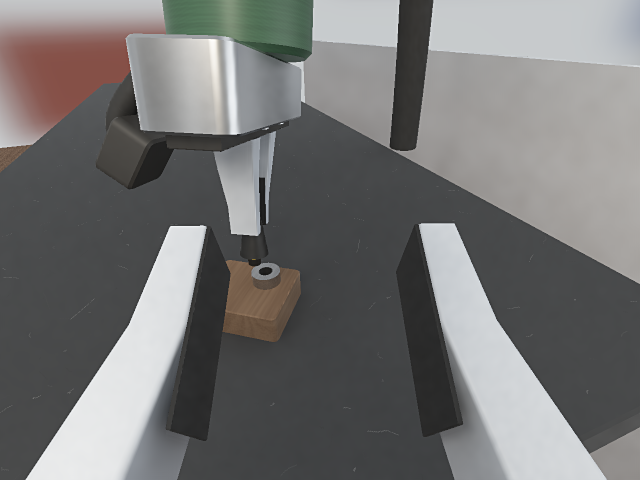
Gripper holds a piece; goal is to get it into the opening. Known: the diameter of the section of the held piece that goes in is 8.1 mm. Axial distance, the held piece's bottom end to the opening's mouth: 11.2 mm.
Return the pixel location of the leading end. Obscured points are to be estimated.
(254, 263)

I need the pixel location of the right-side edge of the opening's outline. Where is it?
(272, 270)

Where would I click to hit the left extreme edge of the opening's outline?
(258, 272)

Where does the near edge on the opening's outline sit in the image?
(266, 275)

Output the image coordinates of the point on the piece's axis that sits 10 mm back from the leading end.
(254, 249)

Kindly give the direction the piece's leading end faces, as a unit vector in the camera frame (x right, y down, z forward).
[-0.04, 0.91, 0.41]

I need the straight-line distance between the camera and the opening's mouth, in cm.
23.9 cm

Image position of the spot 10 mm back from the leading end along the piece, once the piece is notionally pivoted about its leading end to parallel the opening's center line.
(252, 251)

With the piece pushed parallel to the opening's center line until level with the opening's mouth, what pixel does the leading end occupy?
(256, 277)

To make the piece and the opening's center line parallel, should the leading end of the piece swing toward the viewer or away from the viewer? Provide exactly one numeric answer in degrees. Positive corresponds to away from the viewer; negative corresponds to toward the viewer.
+8

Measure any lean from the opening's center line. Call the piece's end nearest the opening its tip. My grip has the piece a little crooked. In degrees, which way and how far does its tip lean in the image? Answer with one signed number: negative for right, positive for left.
5°

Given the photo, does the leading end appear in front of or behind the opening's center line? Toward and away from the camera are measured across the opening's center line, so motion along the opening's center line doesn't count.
in front

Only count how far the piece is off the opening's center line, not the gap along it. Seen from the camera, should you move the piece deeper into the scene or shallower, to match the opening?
Deeper

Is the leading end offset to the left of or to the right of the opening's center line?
left
